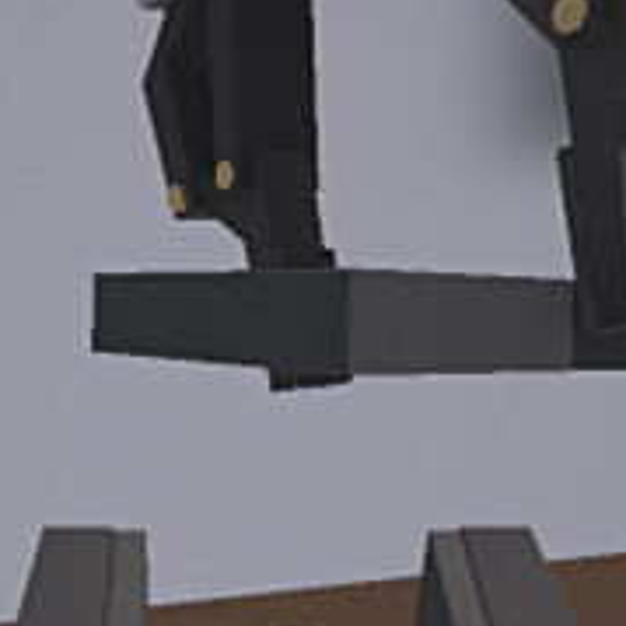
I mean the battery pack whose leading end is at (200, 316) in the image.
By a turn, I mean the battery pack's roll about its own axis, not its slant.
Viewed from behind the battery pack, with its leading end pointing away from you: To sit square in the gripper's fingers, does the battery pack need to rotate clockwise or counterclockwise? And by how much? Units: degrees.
11° clockwise
